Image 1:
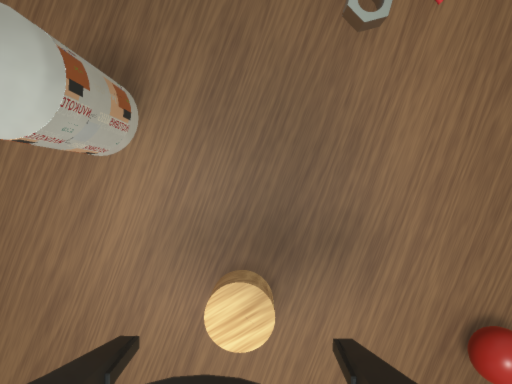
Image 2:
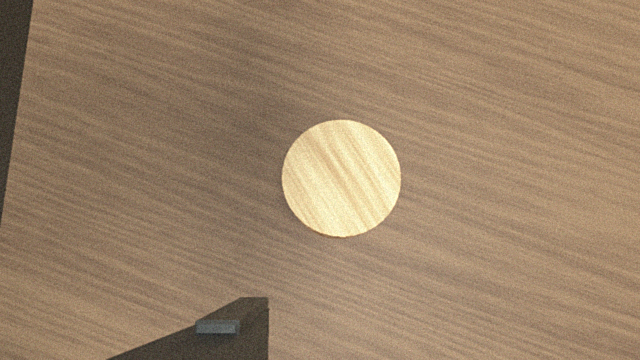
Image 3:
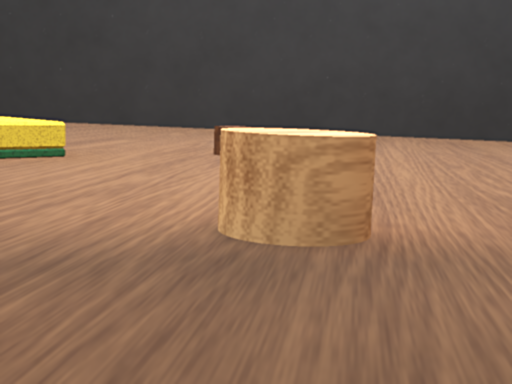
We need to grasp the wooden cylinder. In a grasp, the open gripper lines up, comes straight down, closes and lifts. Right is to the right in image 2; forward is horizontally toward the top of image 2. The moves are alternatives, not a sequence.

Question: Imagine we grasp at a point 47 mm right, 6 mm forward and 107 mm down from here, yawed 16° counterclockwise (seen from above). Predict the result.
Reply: It slips out as the fingers close.

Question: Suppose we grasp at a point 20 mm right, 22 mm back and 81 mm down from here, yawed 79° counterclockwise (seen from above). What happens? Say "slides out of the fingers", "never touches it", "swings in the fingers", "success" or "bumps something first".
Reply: never touches it

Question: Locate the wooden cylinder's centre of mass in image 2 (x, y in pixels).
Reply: (339, 183)

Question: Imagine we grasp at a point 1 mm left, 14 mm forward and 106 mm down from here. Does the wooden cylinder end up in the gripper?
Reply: No.

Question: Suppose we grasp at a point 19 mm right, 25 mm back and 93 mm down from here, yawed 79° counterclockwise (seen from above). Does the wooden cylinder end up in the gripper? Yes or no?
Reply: No
